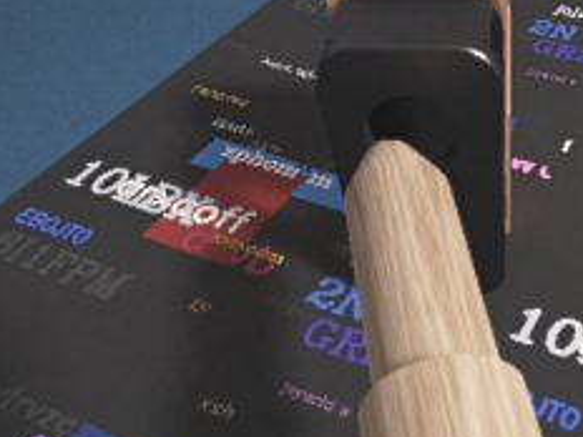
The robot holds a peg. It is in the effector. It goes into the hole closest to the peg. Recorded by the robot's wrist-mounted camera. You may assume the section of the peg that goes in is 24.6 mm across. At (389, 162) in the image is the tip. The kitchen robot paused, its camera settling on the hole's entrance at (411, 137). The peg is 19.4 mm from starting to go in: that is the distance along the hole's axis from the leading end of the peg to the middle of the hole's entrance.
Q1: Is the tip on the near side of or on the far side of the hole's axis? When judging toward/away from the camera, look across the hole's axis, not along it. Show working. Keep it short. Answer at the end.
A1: Tip at (389, 162), hole at (411, 137)
Gap along the axis ≈ 19.4 mm
Pushed straight in, it lands at (397, 114)
Its miss has a component of 19.3 px to the near side
Scale that way ≈ 3.19 px/mm
Offset = 19.3 / 3.19 = 6.1 mm
Answer: Near side
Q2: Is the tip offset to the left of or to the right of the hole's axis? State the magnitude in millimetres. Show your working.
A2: Tip at (389, 162), hole at (411, 137)
Gap along the axis ≈ 19.4 mm
Pushed straight in, it lands at (397, 114)
Its miss has a component of 17.2 px left
Scale that way ≈ 3.86 px/mm
Offset = 17.2 / 3.86 = 4.5 mm
Answer: Left, 4.5 mm
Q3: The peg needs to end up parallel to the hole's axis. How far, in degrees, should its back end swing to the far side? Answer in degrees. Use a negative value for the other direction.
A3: 4
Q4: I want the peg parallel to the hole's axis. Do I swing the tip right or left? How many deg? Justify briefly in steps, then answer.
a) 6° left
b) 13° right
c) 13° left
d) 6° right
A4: Tip at (389, 162)
50 mm back along its center line: (423, 314)
If it were straight, that would be at (363, 320)
The difference has a component of 58.2 px right
At about 5.04 px/mm, that's 58.2 / 5.04 = 11.5 mm
Its back end leans asin(11.5 / 50) = 13° that way, so its tip points left
Answer: b
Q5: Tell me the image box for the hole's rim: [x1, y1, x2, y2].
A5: [364, 96, 458, 174]
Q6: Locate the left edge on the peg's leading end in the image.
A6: (363, 160)
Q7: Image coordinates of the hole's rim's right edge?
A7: (457, 147)
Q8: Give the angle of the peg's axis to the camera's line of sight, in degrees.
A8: 37°
